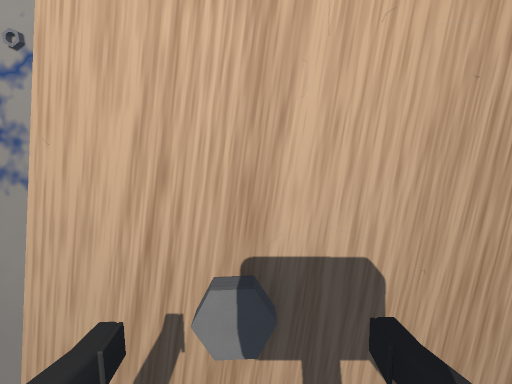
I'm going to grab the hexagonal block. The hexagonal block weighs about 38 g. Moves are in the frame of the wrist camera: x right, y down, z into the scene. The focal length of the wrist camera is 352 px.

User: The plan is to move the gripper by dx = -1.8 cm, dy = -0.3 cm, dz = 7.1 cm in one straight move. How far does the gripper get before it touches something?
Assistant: All the way
